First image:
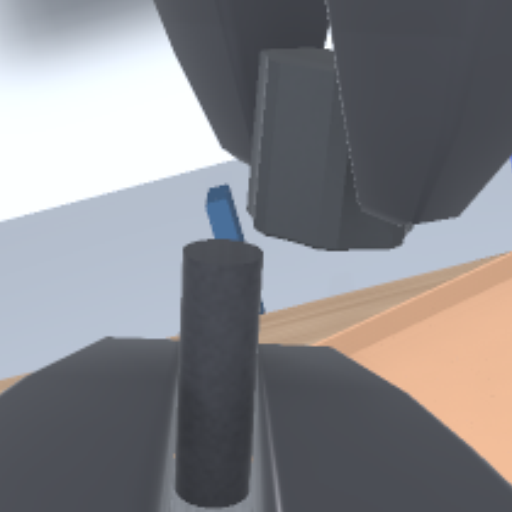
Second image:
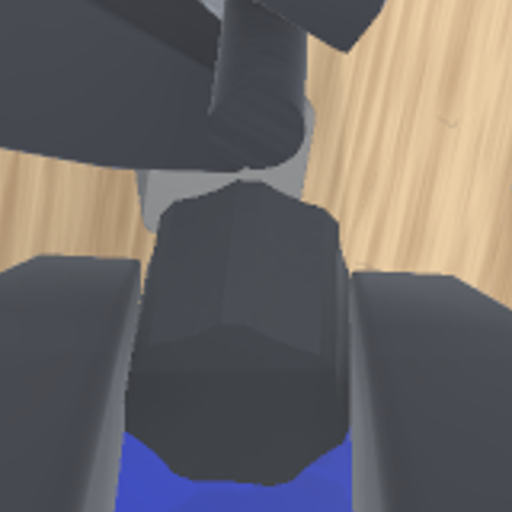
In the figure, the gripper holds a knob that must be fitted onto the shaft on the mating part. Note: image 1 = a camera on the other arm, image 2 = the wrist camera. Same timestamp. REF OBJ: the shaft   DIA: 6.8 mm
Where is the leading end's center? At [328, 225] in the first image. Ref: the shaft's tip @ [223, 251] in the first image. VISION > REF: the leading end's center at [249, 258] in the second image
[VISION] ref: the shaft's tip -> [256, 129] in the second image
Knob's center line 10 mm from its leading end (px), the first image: [341, 115]
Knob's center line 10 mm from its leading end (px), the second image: [239, 357]
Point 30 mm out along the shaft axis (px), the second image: [230, 461]
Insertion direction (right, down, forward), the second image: [0.05, -0.53, 0.85]
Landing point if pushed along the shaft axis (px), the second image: [249, 249]
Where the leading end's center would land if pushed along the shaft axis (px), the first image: [327, 237]

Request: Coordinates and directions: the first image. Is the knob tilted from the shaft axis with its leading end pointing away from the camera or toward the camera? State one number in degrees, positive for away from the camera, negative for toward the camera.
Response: 0

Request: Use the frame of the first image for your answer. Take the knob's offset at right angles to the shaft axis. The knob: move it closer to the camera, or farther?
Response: Closer

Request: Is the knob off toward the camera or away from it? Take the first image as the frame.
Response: away

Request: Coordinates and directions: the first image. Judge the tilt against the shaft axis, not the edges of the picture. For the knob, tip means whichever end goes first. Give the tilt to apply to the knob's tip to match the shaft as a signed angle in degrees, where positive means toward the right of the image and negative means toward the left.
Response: +2°

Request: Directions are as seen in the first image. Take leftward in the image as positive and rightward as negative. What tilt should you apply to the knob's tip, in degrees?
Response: -2°

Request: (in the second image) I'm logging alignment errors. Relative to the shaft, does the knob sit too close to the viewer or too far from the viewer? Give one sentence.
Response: It sits too far from the viewer.

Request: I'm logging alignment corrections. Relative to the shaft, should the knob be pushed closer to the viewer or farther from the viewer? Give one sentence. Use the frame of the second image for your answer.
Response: It should be pushed closer to the viewer.
